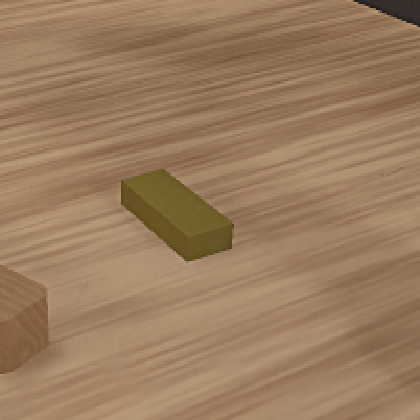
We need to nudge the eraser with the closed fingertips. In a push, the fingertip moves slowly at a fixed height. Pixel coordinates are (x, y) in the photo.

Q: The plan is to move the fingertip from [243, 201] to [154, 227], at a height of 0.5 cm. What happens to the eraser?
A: It slides, and turns clockwise by about 40° (seen from above).
